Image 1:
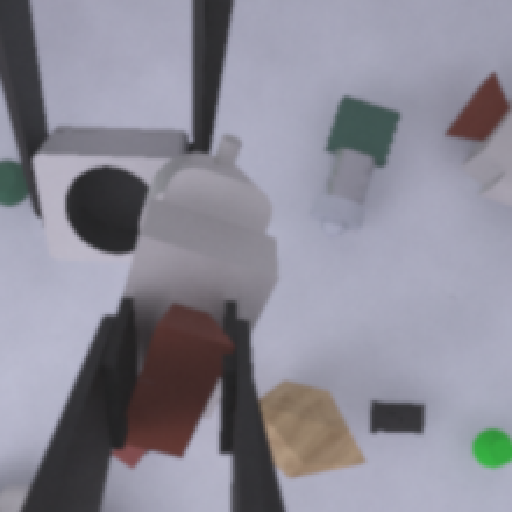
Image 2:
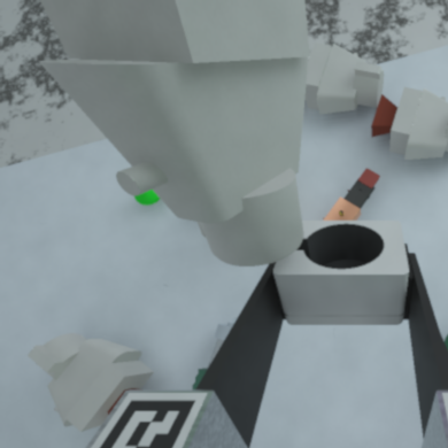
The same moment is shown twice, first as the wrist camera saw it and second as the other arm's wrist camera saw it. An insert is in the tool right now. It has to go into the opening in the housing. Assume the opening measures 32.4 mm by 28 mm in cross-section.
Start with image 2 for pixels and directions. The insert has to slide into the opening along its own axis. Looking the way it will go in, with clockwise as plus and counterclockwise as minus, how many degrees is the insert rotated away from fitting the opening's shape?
+17°
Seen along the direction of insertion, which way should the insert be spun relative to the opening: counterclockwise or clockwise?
It should be spun counterclockwise.
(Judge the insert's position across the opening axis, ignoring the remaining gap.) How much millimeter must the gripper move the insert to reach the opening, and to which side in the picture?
26.8 mm to the right
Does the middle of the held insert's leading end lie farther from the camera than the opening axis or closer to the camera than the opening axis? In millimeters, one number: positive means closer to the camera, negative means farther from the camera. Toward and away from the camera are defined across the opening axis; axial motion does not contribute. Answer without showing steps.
0.8
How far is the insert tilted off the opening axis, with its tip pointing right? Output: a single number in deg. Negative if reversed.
-1
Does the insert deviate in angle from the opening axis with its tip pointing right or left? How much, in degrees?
Left, 1°
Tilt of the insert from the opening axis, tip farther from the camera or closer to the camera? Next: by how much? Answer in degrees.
Closer, 2°
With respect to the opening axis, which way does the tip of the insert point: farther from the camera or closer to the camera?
Closer
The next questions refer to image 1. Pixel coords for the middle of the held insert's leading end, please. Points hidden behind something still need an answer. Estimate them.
(198, 199)
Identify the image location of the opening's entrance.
(112, 212)
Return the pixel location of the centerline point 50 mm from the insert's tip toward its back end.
(183, 306)
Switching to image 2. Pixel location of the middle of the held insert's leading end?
(259, 241)
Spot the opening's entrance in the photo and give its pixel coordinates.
(343, 244)
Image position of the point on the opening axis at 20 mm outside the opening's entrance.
(340, 188)
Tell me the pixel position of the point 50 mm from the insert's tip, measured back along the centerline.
(207, 36)
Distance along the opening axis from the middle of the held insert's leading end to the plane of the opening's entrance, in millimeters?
5.9 mm
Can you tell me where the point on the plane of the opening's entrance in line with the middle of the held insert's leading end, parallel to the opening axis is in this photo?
(264, 256)
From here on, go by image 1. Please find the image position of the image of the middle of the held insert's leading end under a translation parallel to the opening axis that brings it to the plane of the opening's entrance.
(199, 191)
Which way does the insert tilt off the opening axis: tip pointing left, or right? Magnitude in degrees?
0°
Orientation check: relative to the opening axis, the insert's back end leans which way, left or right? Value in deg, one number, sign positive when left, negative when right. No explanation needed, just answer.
0
